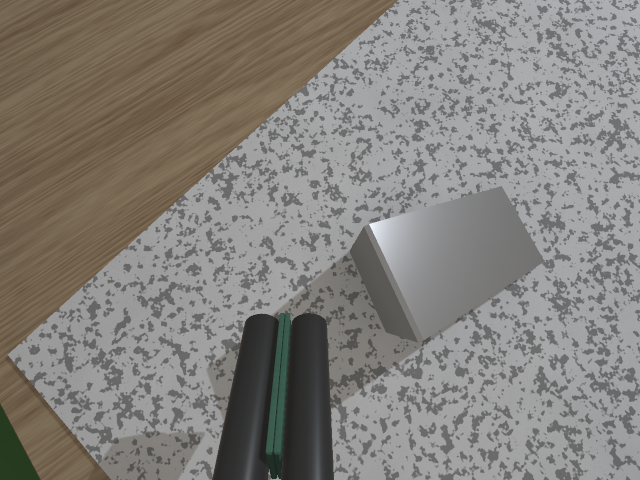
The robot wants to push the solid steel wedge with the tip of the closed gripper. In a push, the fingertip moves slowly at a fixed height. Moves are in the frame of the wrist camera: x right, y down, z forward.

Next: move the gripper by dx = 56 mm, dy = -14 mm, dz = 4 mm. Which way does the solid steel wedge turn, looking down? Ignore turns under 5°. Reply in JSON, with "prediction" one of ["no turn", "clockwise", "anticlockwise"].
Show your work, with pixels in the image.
The push goes from [286, 327] to [443, 285].
In the image, it goes mostly right.
The center of mass is at [434, 261]. Projected to the push's height, it's at [459, 251].
The push's line passes below the center of mass.
Pushing right, below the center of mass, turns it counterclockwise.
Answer: {"prediction": "anticlockwise"}

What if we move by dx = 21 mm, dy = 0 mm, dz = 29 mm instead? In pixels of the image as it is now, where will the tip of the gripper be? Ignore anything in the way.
[342, 309]

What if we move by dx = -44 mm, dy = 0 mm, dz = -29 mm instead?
[104, 358]

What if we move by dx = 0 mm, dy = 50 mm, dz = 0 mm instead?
[286, 471]

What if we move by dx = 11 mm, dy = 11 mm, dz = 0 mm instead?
[317, 359]

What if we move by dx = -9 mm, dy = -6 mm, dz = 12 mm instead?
[266, 303]
